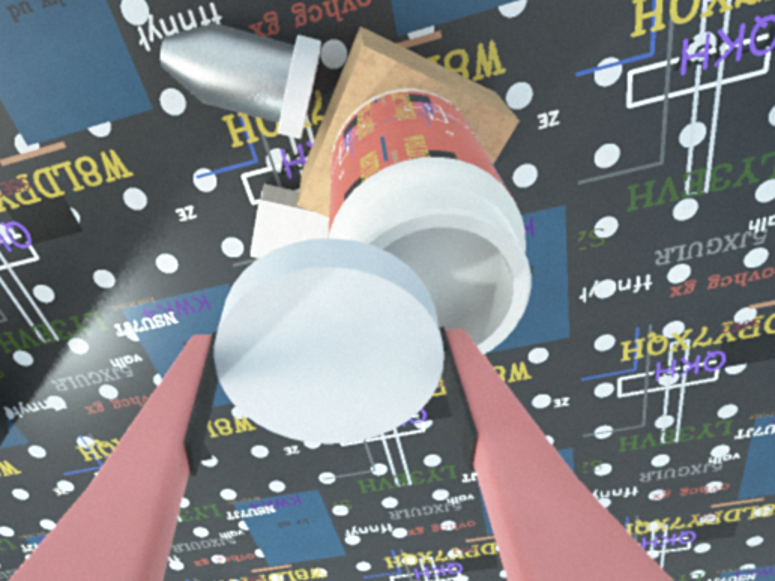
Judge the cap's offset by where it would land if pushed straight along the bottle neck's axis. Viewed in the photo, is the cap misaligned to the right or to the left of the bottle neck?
Left

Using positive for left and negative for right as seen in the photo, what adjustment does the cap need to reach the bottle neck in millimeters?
-28 mm

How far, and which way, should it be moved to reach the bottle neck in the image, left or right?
28 mm right

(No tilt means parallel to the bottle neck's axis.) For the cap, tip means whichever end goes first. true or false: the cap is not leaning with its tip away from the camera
true

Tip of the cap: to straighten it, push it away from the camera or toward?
Away
